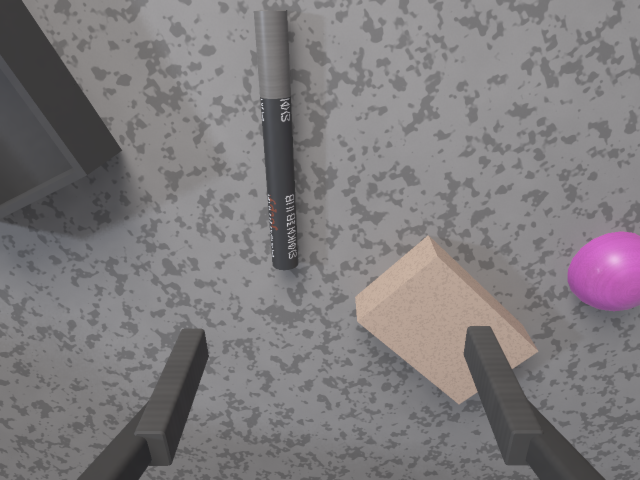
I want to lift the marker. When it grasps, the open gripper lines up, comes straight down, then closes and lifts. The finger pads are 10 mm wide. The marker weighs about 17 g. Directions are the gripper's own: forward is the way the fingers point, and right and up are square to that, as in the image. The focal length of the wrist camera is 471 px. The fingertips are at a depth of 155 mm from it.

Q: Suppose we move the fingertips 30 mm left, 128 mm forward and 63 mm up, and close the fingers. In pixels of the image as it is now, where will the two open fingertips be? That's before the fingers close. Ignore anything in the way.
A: (191, 88) and (355, 84)

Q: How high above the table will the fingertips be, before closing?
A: 8 mm

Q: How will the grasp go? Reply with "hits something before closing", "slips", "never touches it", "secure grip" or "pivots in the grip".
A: secure grip

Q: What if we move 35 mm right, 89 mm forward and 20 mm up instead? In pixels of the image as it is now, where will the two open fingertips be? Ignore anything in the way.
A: (318, 190) and (497, 187)

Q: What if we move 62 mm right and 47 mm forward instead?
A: (380, 269) and (586, 266)

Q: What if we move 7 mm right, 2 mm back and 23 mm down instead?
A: (235, 398) and (480, 397)

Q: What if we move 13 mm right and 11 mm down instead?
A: (248, 367) and (499, 366)
